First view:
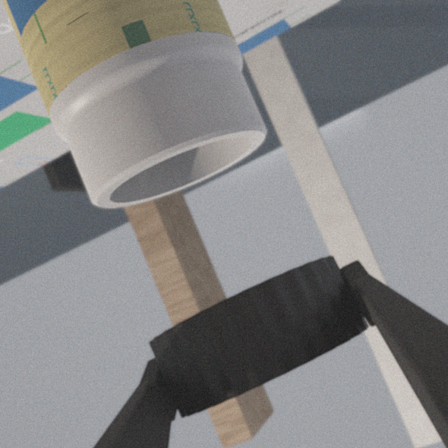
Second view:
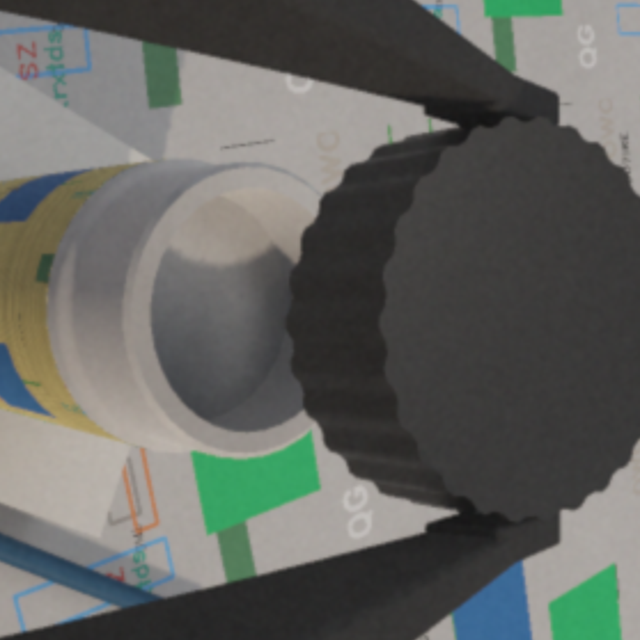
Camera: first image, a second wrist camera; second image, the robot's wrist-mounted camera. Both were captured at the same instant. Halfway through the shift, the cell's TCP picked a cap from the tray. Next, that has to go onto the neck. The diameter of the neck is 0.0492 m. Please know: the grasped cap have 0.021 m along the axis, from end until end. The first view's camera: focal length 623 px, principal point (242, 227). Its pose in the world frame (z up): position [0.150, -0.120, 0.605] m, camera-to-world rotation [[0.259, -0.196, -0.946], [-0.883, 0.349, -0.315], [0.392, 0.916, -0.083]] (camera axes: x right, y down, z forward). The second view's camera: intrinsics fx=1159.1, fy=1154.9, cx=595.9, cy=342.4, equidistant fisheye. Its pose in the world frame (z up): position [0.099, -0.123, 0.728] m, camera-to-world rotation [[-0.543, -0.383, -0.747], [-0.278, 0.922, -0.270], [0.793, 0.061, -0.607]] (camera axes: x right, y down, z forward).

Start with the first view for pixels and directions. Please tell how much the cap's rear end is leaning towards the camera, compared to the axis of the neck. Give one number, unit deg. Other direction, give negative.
5

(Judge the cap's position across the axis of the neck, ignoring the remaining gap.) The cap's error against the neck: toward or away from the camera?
Away

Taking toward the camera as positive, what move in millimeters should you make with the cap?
7.0 mm

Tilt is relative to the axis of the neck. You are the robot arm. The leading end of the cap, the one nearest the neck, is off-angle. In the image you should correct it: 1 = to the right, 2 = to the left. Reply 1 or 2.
1

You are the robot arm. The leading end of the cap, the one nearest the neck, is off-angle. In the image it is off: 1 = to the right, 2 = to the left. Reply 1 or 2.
2
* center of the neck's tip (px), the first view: (182, 171)
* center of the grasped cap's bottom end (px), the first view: (242, 300)
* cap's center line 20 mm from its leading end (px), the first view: (274, 369)
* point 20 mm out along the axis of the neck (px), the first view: (212, 241)
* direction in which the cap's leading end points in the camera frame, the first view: [-0.42, -0.89, 0.17]
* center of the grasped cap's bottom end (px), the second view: (443, 319)
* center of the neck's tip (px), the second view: (254, 310)
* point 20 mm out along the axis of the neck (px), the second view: (331, 316)
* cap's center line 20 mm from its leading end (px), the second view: (540, 318)
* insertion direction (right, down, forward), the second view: [-0.79, -0.06, 0.61]
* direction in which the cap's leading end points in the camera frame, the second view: [-0.74, -0.01, 0.67]
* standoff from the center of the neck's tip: 37.2 mm
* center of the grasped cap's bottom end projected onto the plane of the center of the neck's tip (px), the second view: (288, 308)
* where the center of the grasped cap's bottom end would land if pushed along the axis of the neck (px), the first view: (189, 174)
